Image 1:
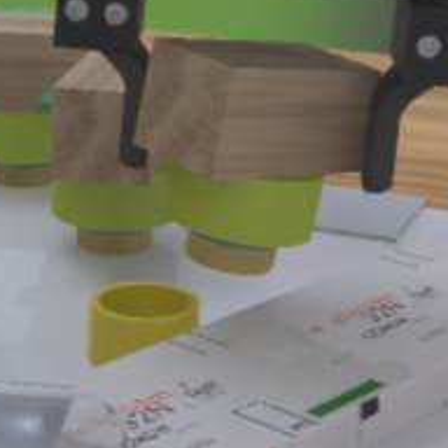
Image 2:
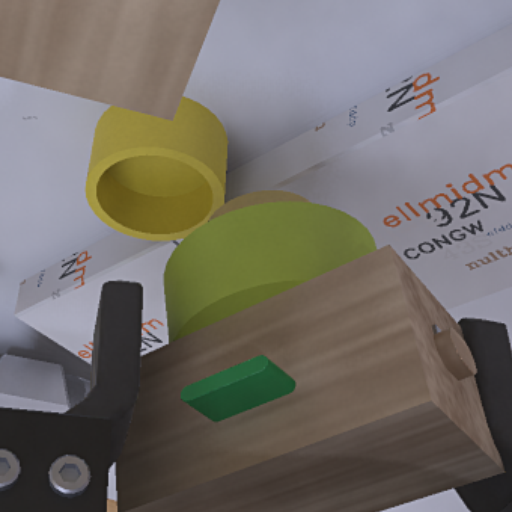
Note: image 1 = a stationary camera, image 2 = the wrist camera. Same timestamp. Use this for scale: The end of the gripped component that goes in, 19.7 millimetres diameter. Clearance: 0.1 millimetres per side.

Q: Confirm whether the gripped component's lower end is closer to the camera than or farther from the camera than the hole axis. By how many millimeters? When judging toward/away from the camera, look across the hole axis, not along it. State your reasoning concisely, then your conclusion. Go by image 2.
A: Image 2: tip at (262, 229), hole at (154, 196)
Image 1: tip at (228, 260), hole at (144, 300)
Let g be the gap along the axis, d the offset away from image 2's camera, and s the offset to the right in image 2
s ≈ 18.1 mm
In image 2 it looks 3.3 mm out along the axis: 0.75 g + 0.66 d - 0.05 s = 3.3
In image 1 it looks 9.1 mm out along the axis: 0.94 g - 0.35 d + 0.03 s = 9.1
Solving: g = 8.1 mm, d = -2.8 mm
Answer: 2.8 mm closer
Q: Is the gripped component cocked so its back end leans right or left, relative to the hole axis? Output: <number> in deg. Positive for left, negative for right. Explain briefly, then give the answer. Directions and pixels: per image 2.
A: Tip at (262, 229)
30 mm back along its center line: (289, 389)
If it were straight, that would be at (256, 390)
The difference has a component of 32.9 px right
At about 7.03 px/mm, that's 32.9 / 7.03 = 4.7 mm
Its back end leans asin(4.7 / 30) = 9° that way, so its tip points left
Answer: -9
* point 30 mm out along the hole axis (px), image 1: (149, 165)
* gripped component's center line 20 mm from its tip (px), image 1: (246, 171)
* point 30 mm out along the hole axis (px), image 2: (136, 344)
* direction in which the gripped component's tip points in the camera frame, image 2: [-0.05, -0.81, 0.59]
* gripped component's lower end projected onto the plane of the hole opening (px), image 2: (263, 192)
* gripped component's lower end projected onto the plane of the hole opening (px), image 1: (227, 295)
